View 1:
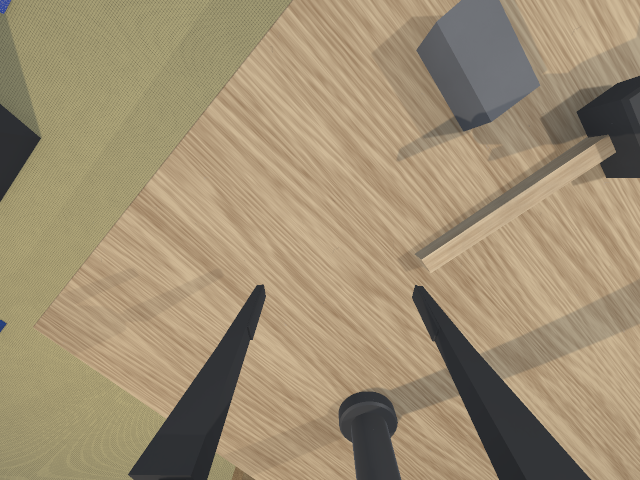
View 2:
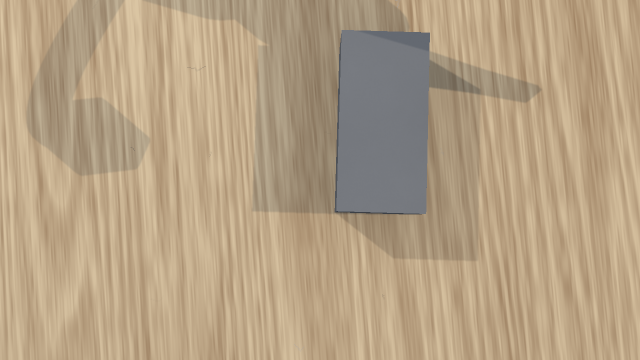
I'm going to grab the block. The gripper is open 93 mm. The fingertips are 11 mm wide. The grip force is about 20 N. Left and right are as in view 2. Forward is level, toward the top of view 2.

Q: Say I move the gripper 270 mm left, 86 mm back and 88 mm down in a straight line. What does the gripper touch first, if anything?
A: Nothing
